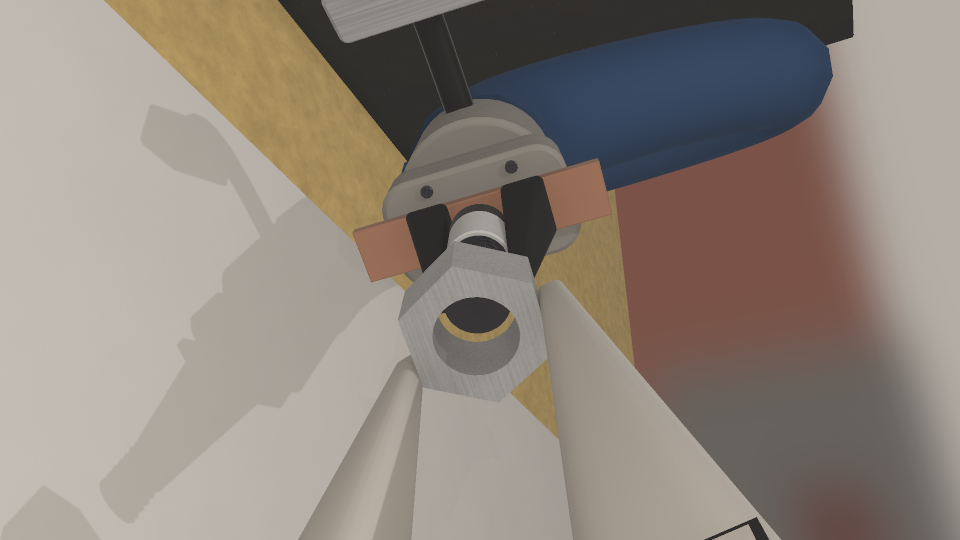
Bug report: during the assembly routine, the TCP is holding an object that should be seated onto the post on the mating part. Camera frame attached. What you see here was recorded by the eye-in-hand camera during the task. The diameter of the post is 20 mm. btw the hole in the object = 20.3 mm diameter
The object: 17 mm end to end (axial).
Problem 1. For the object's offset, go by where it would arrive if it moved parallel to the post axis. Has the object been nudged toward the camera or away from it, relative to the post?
Toward it

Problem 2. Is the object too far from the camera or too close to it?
Too close to the camera, by 6.8 mm.

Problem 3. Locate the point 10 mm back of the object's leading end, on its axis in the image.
[476, 323]

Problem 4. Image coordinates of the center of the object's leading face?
[476, 306]

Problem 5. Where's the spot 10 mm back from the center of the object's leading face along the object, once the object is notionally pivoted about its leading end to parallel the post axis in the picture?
[475, 322]

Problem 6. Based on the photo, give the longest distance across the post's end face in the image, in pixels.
65

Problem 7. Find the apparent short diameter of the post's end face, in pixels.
59

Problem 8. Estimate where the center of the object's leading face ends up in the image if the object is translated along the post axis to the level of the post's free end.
[477, 280]

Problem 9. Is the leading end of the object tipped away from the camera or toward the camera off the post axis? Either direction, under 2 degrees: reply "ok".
ok

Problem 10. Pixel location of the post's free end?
[477, 303]

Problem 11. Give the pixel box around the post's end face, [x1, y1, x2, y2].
[445, 273, 509, 332]

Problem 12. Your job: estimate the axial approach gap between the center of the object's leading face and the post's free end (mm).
17.6

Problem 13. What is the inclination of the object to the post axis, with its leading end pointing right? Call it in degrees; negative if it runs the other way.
-0.7

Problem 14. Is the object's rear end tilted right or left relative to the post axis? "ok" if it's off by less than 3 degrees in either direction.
ok

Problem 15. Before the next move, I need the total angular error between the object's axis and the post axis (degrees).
1.4
